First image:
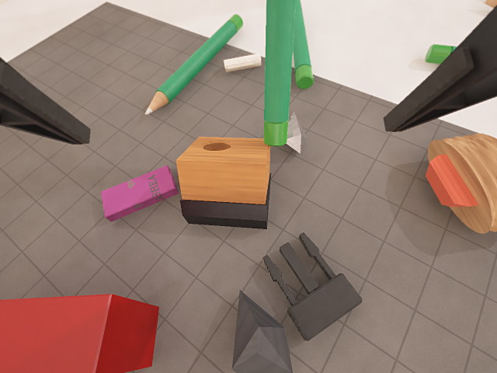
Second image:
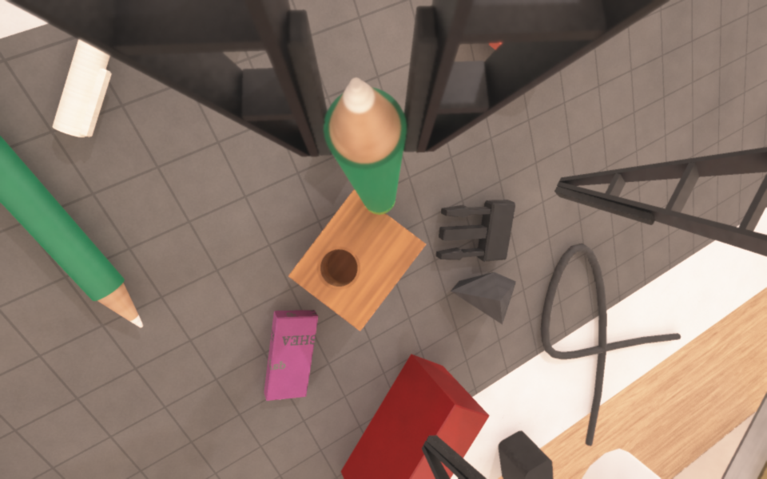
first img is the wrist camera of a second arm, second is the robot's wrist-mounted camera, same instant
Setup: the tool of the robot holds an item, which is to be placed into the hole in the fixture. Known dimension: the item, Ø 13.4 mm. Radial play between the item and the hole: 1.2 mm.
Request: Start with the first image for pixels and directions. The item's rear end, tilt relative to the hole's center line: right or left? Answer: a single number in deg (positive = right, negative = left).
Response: 0
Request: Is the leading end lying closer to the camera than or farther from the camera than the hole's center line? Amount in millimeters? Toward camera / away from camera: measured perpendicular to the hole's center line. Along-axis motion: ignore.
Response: Closer, 1.2 mm
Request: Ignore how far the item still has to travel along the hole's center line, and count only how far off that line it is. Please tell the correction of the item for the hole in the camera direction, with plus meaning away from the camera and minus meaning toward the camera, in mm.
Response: +1.2 mm
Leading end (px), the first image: (275, 143)
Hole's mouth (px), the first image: (216, 145)
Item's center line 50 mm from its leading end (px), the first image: (279, 44)
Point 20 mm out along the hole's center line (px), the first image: (214, 110)
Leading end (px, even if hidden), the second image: (379, 198)
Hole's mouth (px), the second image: (338, 268)
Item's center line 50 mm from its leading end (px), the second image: (376, 183)
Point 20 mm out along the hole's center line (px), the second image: (332, 270)
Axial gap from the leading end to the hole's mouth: 1.0 mm
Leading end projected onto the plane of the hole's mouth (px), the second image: (379, 199)
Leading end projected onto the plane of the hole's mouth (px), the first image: (275, 144)
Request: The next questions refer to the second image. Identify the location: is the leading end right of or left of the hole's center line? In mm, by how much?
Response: Right, 17.2 mm
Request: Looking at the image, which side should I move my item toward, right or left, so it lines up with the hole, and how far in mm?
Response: Left, 17.2 mm
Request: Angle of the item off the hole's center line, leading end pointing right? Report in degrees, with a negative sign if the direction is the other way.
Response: 0
